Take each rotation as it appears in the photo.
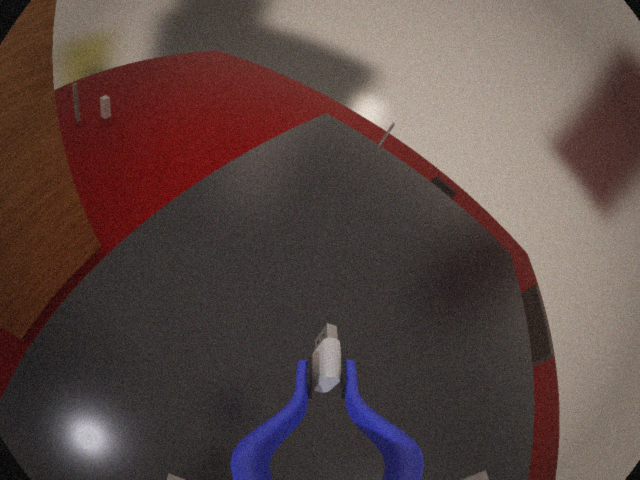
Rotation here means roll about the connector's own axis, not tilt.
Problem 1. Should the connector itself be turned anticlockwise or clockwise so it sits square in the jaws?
anticlockwise

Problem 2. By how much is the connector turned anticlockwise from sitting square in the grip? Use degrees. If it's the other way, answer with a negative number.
-26
